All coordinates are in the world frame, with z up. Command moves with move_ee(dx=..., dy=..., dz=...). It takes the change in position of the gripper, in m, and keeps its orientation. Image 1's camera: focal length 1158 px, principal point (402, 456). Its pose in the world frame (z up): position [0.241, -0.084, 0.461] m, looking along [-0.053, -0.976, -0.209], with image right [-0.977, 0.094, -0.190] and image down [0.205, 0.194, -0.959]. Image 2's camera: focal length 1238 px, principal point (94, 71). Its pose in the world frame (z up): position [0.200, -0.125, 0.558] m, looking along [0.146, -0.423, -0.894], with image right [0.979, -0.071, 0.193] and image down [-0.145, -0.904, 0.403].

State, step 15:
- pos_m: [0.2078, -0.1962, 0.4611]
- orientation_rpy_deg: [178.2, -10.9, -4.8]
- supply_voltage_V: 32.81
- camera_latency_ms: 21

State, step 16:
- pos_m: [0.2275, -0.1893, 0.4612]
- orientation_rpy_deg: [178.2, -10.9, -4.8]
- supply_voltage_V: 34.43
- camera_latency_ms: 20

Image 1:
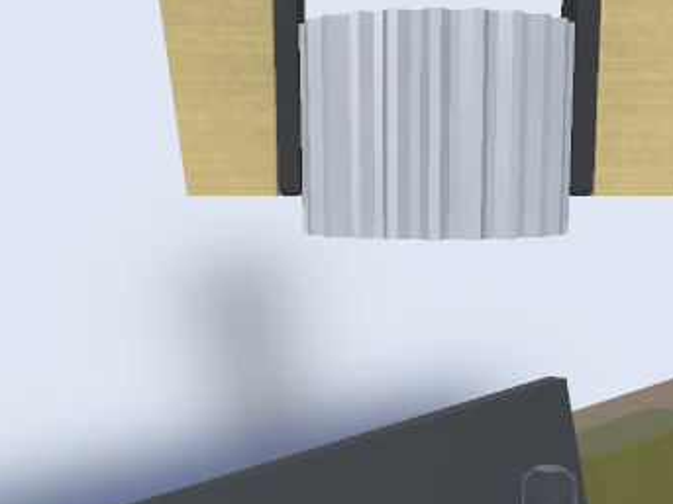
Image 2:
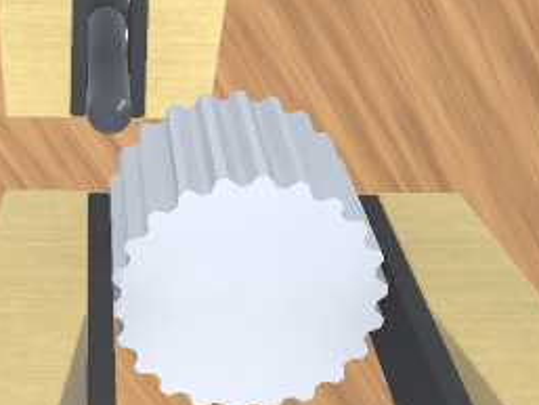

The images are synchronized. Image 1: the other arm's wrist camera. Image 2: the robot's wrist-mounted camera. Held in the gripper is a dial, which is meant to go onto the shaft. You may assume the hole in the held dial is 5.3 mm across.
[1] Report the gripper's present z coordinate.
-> 0.4612 m
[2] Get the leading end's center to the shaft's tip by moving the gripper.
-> move_ee(dx=-0.0068, dy=-0.0015, dz=-0.0237)
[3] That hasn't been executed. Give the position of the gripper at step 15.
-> [0.2078, -0.1962, 0.4611]
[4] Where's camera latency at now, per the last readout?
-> 20 ms
